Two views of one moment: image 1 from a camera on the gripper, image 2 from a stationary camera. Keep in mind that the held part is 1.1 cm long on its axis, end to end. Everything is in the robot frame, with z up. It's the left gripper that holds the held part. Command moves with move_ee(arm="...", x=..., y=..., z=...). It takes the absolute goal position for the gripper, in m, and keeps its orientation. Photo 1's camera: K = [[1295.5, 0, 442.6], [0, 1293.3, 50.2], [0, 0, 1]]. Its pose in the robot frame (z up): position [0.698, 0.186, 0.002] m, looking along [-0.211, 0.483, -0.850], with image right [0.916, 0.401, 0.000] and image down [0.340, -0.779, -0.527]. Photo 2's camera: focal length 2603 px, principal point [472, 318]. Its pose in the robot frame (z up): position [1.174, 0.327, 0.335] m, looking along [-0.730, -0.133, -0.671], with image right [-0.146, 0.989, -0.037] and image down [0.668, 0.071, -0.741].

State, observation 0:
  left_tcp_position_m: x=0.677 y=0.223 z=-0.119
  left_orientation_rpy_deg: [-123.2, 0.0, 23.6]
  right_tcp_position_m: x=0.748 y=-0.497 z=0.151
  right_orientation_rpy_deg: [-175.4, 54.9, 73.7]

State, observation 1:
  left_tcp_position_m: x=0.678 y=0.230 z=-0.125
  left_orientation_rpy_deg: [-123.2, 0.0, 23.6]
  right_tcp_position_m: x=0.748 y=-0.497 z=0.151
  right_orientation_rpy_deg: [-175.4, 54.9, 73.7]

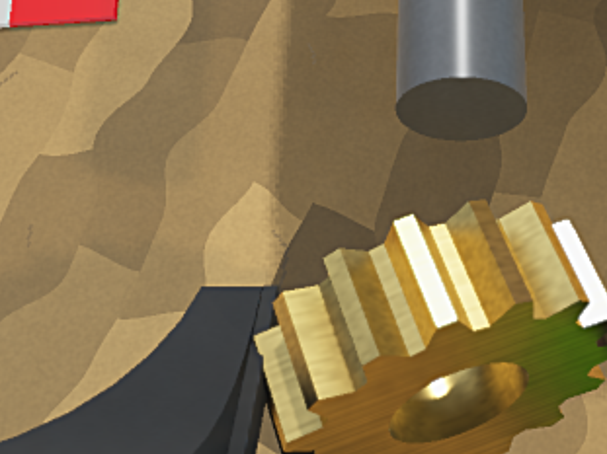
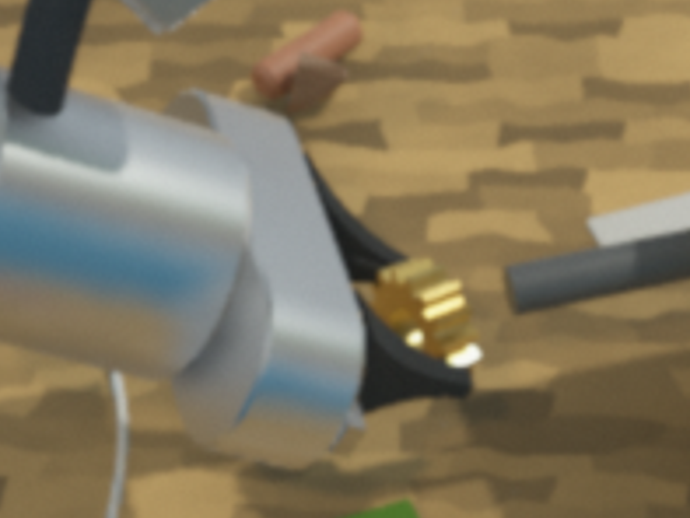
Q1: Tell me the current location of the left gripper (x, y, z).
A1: x=0.678 y=0.230 z=-0.125
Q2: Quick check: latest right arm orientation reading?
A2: [-175.4, 54.9, 73.7]
